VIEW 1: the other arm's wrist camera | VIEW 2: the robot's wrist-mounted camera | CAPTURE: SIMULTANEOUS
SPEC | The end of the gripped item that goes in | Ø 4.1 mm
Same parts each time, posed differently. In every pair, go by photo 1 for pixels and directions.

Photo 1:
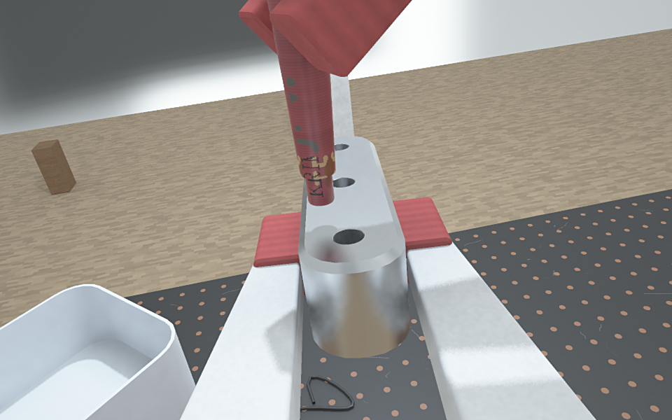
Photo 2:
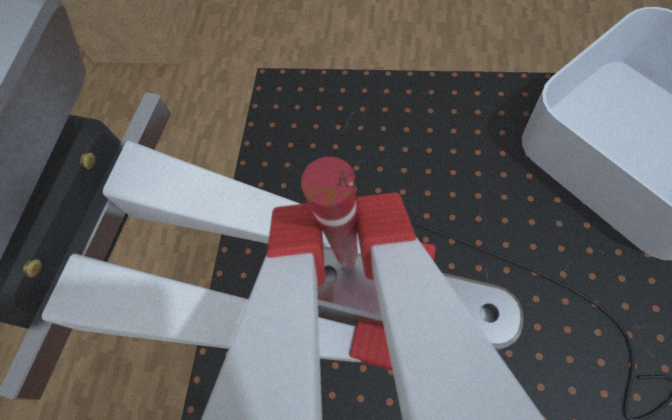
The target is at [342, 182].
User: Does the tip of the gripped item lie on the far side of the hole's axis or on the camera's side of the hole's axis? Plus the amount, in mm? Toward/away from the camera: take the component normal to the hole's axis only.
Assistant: 16.0 mm to the camera's side
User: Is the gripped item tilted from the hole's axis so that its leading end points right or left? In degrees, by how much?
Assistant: 1 degree left
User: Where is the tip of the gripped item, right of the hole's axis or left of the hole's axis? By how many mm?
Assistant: 3.9 mm left
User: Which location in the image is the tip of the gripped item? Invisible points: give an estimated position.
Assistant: [321, 200]
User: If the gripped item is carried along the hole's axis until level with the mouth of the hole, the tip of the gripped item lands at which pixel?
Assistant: [324, 224]

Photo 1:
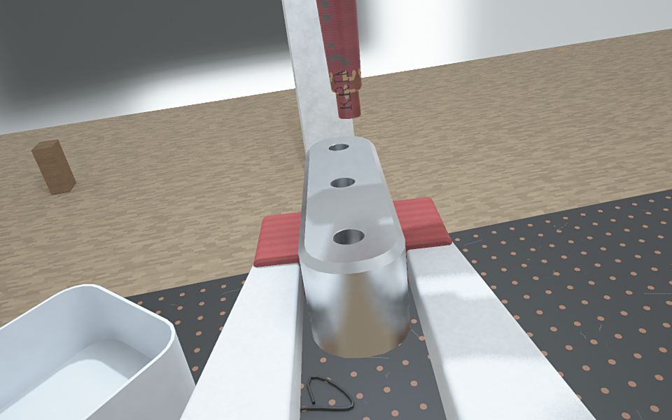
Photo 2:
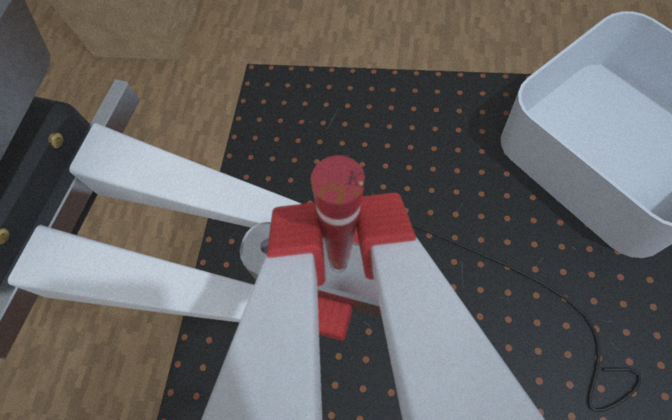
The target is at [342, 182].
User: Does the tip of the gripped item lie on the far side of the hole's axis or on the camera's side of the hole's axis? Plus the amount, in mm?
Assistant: 1.3 mm to the far side
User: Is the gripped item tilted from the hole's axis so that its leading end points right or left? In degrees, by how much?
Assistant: 1 degree right
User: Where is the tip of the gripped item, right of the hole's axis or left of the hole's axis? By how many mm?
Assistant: 2.7 mm right
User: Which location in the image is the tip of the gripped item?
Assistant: [349, 116]
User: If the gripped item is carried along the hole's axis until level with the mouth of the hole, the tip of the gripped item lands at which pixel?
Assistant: [356, 178]
